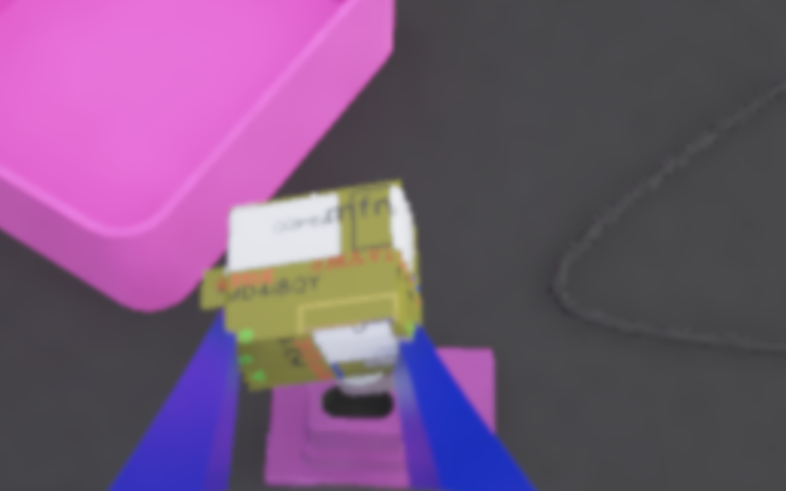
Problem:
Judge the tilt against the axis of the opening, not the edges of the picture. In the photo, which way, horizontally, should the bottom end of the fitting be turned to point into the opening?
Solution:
Left
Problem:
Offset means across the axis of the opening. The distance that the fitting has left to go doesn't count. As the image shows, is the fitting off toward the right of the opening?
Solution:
Yes
